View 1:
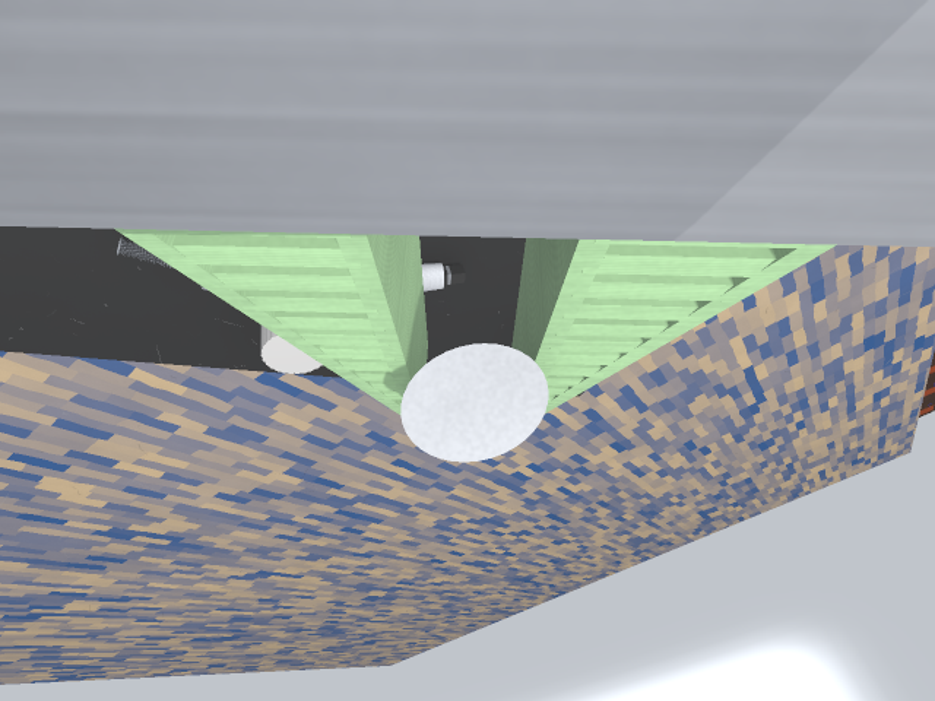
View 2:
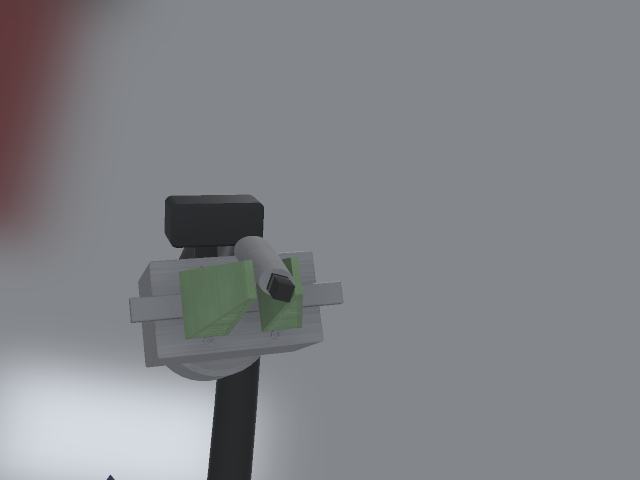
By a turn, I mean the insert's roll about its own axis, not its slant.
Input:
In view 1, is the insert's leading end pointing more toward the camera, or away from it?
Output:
Away
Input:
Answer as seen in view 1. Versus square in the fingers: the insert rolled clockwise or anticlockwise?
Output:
Anticlockwise
